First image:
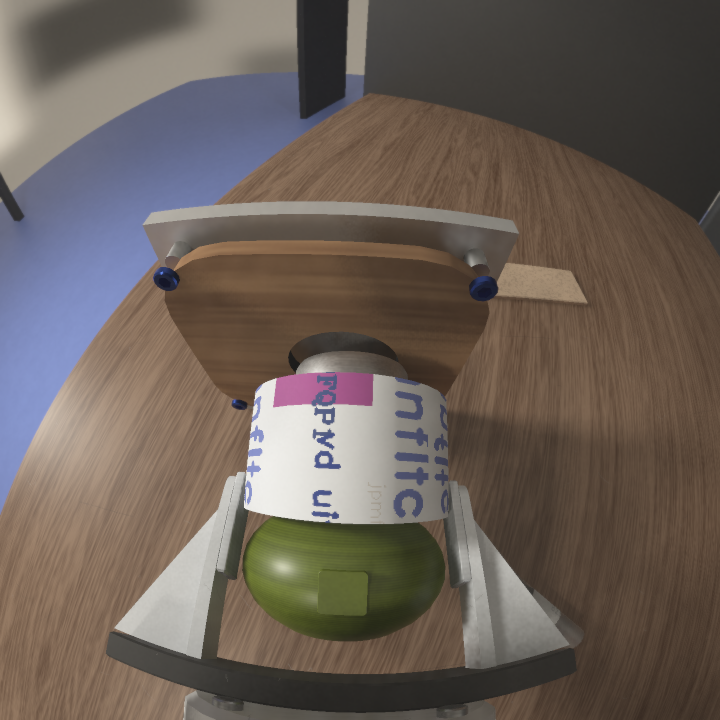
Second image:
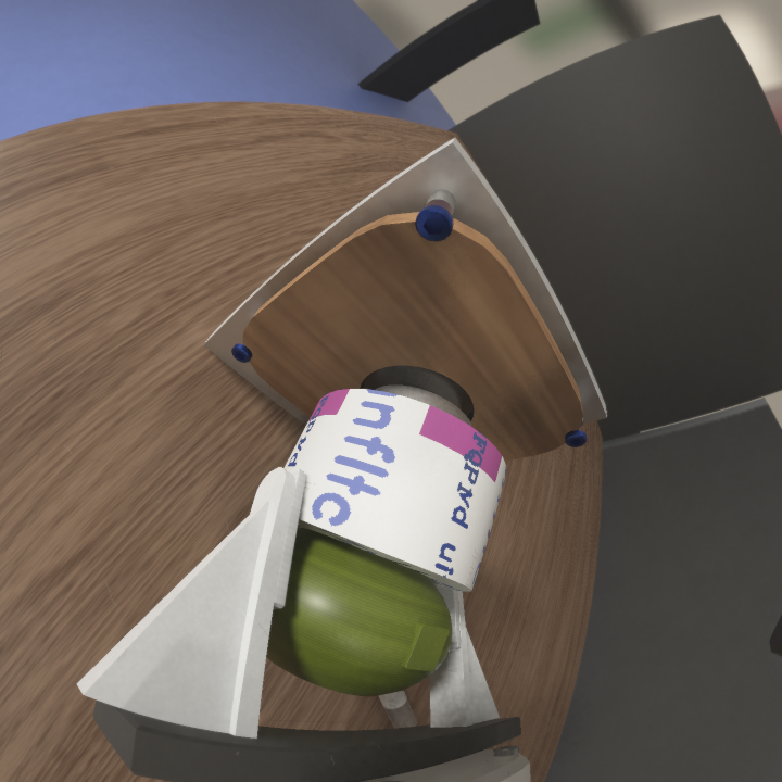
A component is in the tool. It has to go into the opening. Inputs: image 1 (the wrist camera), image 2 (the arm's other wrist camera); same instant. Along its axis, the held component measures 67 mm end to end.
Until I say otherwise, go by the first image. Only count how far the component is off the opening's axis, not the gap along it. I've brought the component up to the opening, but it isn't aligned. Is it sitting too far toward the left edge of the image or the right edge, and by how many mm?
The right edge, 3 mm
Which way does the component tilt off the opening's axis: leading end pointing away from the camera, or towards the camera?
Towards
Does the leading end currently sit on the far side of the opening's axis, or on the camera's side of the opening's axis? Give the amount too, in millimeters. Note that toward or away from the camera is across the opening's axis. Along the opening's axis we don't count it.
0 mm
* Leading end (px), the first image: (352, 372)
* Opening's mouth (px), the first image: (343, 364)
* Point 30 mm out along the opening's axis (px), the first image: (337, 469)
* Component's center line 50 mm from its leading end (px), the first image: (344, 557)
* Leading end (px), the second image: (419, 418)
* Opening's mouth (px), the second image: (415, 405)
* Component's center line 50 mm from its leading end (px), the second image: (345, 601)
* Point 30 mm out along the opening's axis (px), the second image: (388, 511)
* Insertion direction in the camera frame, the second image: [0.24, -0.77, 0.59]
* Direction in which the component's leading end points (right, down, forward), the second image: [0.35, -0.80, 0.49]
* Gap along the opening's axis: 2 mm
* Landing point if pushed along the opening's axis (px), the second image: (421, 411)
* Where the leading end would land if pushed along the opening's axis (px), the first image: (352, 365)
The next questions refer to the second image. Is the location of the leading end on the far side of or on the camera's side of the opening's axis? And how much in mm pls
Far side, 2 mm
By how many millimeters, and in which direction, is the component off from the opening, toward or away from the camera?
2 mm away from the camera
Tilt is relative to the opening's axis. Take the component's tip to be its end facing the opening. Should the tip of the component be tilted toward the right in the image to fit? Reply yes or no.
no
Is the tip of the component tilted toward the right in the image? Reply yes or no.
yes
